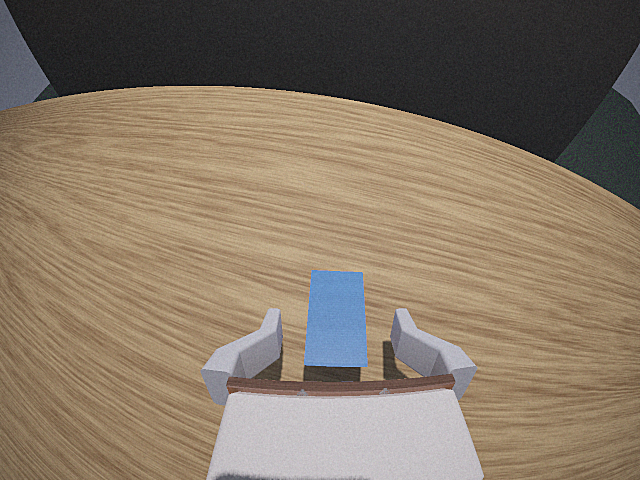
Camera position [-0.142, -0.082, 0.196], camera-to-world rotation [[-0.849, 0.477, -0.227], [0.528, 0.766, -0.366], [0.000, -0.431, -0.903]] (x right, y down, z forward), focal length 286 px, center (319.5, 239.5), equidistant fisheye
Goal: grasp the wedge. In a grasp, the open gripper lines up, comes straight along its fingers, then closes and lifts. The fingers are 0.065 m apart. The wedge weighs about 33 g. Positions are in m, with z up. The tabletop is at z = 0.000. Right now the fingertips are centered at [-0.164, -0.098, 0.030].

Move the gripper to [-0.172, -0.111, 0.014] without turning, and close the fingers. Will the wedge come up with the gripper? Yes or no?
Yes
